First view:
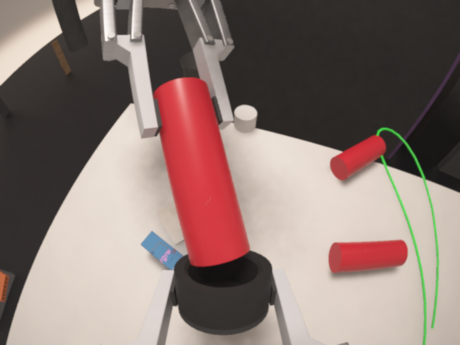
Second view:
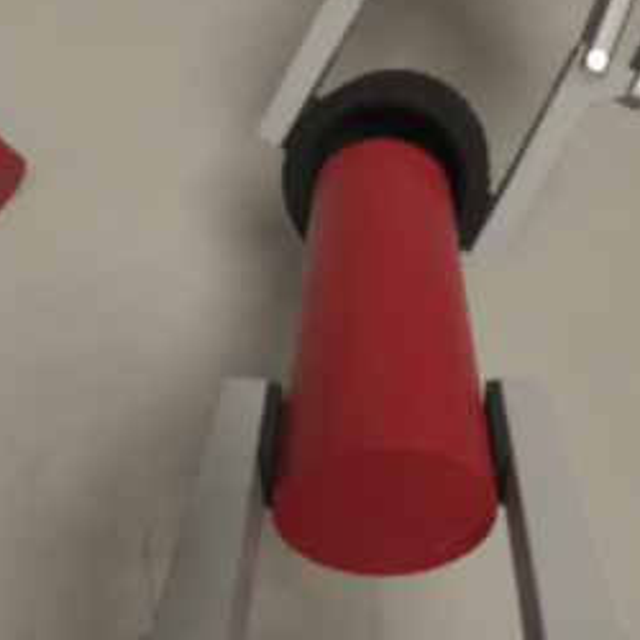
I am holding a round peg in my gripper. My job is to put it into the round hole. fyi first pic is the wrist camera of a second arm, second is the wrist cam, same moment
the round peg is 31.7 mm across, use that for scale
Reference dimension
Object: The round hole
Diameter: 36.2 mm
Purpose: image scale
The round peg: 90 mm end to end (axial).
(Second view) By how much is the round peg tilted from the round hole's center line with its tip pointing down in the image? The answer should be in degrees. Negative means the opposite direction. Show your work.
Tip at [381, 200]
50 mm back along its center line: [383, 340]
If it were straight, that would be at [347, 270]
The difference has a component of 73.8 px down in the image
At about 5.23 px/mm, that's 73.8 / 5.23 = 14.1 mm
Its rear end leans asin(14.1 / 50) = 16° that way, so its tip points up in the image
Answer: -16
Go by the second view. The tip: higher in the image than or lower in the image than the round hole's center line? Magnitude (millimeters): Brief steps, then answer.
Tip at [381, 200], round hole at [384, 182]
Gap along the axis ≈ 5.3 mm
Pushed straight in, it lands at [384, 195]
Its miss has a component of 12.4 px down in the image
Scale that way ≈ 4.08 px/mm
Offset = 12.4 / 4.08 = 3.0 mm
Answer: Lower, 3.0 mm
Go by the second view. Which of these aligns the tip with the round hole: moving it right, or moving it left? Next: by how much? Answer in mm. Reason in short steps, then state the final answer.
Tip at [381, 200], round hole at [384, 182]
Gap along the axis ≈ 5.3 mm
Pushed straight in, it lands at [384, 195]
Its miss has a component of 0.3 px left
Scale that way ≈ 4.2 px/mm
Offset = 0.3 / 4.2 = 0.1 mm
Answer: Right, 0.1 mm
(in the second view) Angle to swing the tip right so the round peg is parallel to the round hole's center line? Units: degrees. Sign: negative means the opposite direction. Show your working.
Tip at [381, 200]
50 mm back along its center line: [383, 340]
If it were straight, that would be at [347, 270]
The difference has a component of 34.2 px right
At about 5.7 px/mm, that's 34.2 / 5.7 = 6.0 mm
Its rear end leans asin(6.0 / 50) = 7° that way, so its tip points left
Answer: 7
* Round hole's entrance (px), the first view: [223, 266]
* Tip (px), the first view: [220, 255]
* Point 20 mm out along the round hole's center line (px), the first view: [222, 230]
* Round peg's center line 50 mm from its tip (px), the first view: [196, 161]
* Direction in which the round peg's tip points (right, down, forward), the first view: [0.25, 0.96, -0.11]
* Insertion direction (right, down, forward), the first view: [0.01, 1.00, 0.08]
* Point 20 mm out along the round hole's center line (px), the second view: [374, 203]
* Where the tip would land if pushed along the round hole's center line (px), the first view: [220, 263]
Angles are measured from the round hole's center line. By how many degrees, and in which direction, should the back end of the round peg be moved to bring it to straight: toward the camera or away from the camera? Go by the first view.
11°, toward the camera
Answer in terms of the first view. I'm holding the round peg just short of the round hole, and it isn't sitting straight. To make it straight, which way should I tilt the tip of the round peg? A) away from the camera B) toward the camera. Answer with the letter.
A
